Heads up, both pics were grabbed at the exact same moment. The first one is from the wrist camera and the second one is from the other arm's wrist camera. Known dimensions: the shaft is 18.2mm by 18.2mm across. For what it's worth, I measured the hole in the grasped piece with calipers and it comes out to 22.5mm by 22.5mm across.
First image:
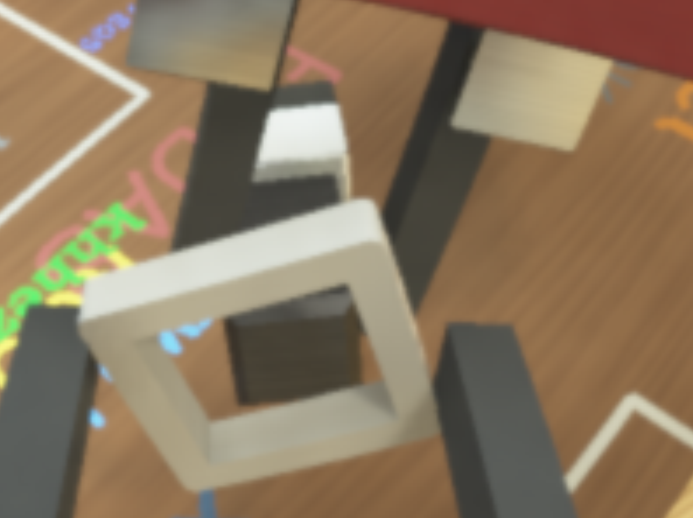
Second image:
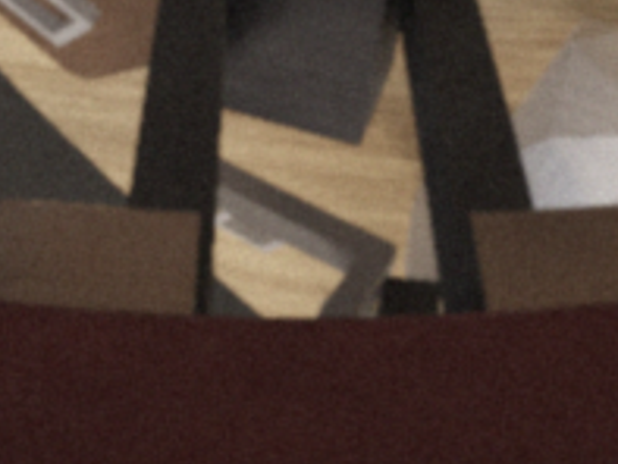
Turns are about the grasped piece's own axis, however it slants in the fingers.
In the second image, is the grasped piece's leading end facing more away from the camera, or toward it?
toward
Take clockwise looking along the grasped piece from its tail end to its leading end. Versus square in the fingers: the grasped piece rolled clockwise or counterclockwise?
counterclockwise
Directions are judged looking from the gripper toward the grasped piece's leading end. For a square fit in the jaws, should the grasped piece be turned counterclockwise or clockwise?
clockwise
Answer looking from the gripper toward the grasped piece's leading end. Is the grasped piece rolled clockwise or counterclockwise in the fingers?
counterclockwise
